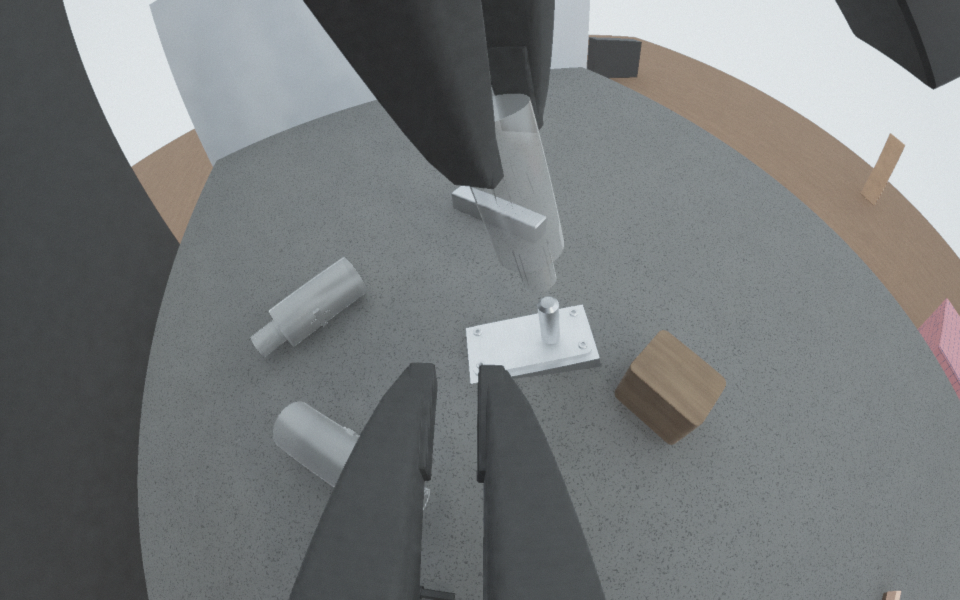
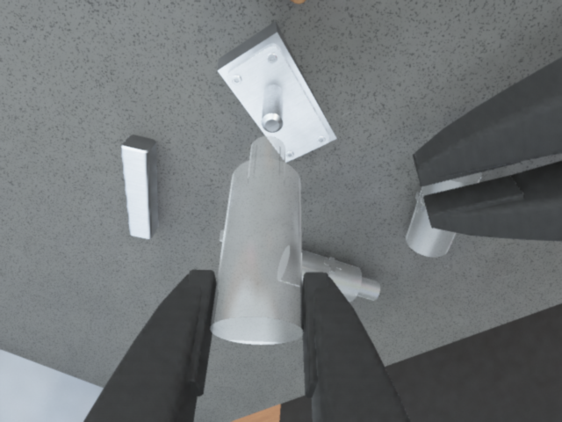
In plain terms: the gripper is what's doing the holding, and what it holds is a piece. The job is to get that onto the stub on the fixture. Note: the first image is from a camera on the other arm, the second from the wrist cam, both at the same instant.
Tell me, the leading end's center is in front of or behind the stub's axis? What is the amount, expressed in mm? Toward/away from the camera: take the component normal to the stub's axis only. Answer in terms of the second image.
behind, 4.1 mm
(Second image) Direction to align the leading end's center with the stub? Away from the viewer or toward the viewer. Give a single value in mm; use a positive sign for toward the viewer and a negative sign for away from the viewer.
+4.1
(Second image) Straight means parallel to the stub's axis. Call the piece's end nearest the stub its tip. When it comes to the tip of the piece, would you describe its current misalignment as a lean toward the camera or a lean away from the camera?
Toward
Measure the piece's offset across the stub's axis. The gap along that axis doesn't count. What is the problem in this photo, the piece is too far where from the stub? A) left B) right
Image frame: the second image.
A
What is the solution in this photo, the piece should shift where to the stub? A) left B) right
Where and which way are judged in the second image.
B
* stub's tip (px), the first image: (547, 302)
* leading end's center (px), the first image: (539, 280)
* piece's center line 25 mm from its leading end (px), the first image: (528, 243)
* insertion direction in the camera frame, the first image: [0.21, 0.60, 0.77]
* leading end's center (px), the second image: (268, 148)
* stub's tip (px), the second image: (272, 125)
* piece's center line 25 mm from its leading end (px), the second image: (265, 187)
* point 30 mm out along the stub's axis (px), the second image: (270, 161)
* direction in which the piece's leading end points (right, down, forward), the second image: [0.02, -0.81, 0.59]
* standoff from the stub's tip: 14.7 mm
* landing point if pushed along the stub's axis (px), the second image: (269, 132)
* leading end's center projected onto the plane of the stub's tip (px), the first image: (541, 298)
